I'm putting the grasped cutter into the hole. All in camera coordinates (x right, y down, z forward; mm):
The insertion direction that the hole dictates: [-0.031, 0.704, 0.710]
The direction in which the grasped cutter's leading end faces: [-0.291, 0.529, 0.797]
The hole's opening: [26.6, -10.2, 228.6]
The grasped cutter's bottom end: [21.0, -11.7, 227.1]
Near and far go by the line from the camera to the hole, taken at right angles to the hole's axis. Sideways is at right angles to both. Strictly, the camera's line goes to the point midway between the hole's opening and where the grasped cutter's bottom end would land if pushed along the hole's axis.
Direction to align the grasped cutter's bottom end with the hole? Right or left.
right
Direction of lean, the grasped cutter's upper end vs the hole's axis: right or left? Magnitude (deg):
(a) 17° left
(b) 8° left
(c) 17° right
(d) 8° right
c
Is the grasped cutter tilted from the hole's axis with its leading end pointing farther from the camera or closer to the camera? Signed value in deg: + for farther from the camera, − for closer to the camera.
8
